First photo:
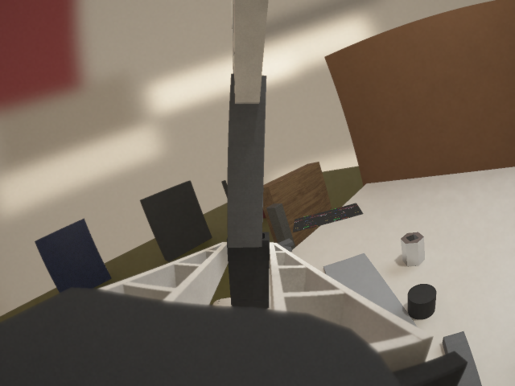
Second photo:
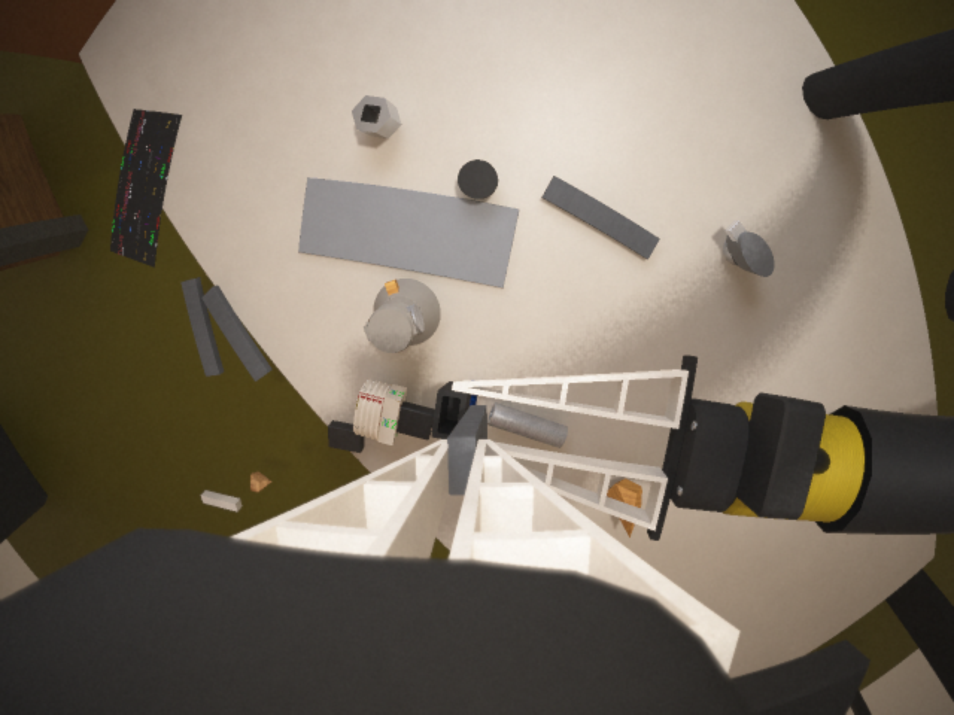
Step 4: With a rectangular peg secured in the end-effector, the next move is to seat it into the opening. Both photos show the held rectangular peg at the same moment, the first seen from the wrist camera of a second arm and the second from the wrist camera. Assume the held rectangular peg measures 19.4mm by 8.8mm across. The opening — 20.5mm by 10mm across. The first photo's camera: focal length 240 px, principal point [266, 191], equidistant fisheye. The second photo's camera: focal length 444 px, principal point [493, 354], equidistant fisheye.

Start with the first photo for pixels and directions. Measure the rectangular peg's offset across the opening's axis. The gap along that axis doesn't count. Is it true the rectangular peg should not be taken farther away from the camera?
No
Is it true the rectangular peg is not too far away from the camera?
Yes
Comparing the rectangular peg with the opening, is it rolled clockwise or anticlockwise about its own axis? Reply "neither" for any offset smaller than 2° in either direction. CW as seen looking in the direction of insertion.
Anticlockwise
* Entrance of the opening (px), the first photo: [248, 235]
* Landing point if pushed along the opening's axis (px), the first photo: [244, 245]
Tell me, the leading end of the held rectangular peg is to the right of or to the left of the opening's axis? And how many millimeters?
2.8 mm left
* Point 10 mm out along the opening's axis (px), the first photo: [248, 221]
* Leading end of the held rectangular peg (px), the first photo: [244, 244]
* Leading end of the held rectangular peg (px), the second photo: [478, 423]
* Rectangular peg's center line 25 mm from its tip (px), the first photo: [244, 202]
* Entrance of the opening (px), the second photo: [449, 415]
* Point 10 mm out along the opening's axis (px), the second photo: [446, 418]
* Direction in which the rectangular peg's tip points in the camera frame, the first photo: [-0.03, 0.99, 0.14]
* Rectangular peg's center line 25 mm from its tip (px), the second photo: [475, 430]
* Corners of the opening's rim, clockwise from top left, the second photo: [442, 395], [461, 398], [455, 435], [437, 432]
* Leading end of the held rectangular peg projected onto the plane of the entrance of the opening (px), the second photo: [478, 423]
